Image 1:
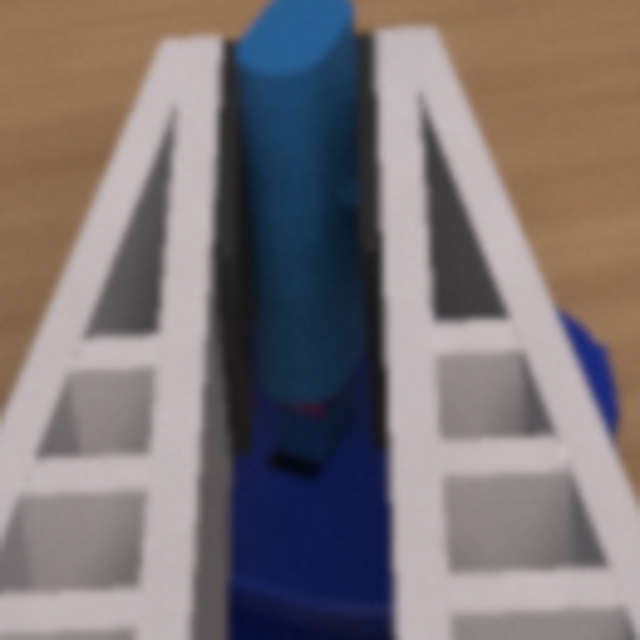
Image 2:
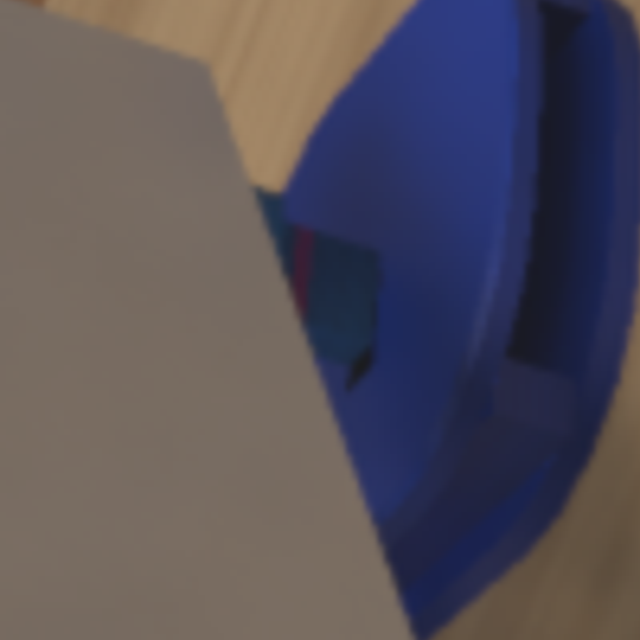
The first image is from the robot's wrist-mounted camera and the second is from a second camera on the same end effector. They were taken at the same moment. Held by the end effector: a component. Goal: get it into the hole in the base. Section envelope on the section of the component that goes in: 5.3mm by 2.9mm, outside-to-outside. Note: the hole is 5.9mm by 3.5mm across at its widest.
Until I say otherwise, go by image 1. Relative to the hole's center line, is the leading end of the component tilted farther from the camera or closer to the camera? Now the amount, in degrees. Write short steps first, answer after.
Leading end at [320, 431]
20 mm back along its center line: [303, 164]
If it were straight, that would be at [302, 163]
The difference has a component of 0.6 px closer to the camera
At about 10.31 px/mm, that's 0.6 / 10.31 = 0.1 mm
Its rear end leans asin(0.1 / 20) = 0° that way
=> 0°
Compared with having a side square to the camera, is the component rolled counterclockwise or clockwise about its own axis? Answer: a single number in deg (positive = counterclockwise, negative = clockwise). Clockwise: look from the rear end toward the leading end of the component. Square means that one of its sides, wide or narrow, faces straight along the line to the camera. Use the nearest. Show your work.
Across its leading end, its midline runs from [298, 425] to [341, 437]
Square to the camera, that would run from [296, 432] to [343, 429]
So it's rolled about 27° clockwise
=> -27
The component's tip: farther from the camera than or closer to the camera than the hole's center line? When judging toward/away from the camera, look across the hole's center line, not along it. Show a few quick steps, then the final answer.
Image 1: leading end at [320, 431], hole at [309, 442]
Image 2: leading end at [365, 309], hole at [363, 330]
Let g be the gap along the axis, d the offset away from image 1's camera, and s the offset to the right in image 1
s ≈ 0.7 mm
In image 1 it looks 0.6 mm out along the axis: 0.75 g + 0.66 d = 0.6
In image 2 it looks 0.2 mm out along the axis: 0.95 g + 0.26 d - 0.17 s = 0.2
Solving: g = 0.1 mm, d = 0.8 mm
=> farther
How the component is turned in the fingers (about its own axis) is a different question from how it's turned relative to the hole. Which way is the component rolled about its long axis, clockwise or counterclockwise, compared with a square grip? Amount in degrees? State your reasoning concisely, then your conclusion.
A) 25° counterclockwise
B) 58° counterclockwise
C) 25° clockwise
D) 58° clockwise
Across its leading end, its midline runs from [298, 425] to [341, 437]
Square in the fingers, that would run from [296, 432] to [343, 430]
So it's rolled about 25° clockwise
=> C
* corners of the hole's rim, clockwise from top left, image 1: [303, 404], [354, 418], [314, 481], [263, 466]
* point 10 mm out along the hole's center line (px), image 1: [300, 311]
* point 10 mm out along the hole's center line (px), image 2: [185, 273]
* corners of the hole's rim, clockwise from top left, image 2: [381, 265], [372, 368], [345, 396], [355, 293]
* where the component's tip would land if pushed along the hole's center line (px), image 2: [367, 309]
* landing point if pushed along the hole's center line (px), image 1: [320, 432]
